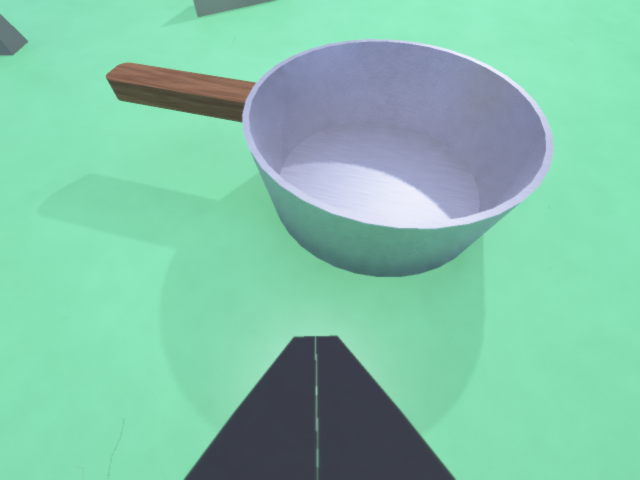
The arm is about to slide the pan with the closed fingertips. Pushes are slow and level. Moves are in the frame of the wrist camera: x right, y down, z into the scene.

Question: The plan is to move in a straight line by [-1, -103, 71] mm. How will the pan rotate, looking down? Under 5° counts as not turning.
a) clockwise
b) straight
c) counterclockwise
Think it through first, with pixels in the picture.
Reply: The push goes from [315, 351] to [316, 123].
In the picture, it goes mostly up.
The center of mass is at [373, 161]. Projected to the push's height, it's at [381, 117].
The push's line passes left of the center of mass.
Pushing up, left of the center of mass, turns it clockwise.
Answer: a

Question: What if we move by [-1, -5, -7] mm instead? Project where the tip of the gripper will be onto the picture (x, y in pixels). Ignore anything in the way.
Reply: [313, 343]

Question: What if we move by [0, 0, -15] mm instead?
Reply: [315, 369]
